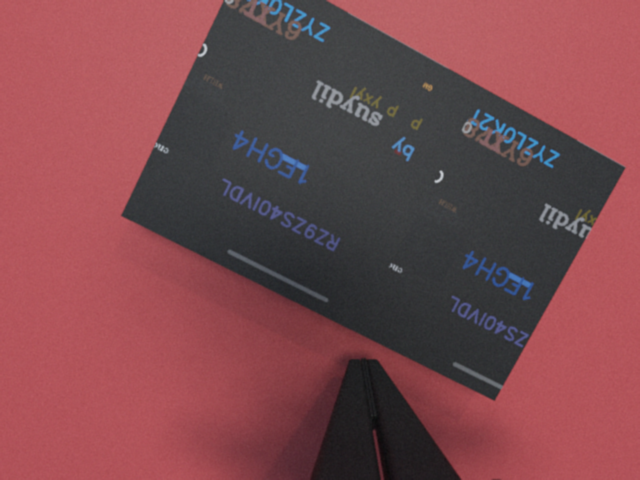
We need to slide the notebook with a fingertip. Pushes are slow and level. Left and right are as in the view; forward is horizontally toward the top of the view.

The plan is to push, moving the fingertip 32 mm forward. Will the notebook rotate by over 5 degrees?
No.

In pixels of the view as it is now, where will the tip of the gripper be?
[364, 271]

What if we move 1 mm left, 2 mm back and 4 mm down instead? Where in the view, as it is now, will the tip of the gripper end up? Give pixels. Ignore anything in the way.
[357, 364]

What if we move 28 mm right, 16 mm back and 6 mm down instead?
[437, 401]
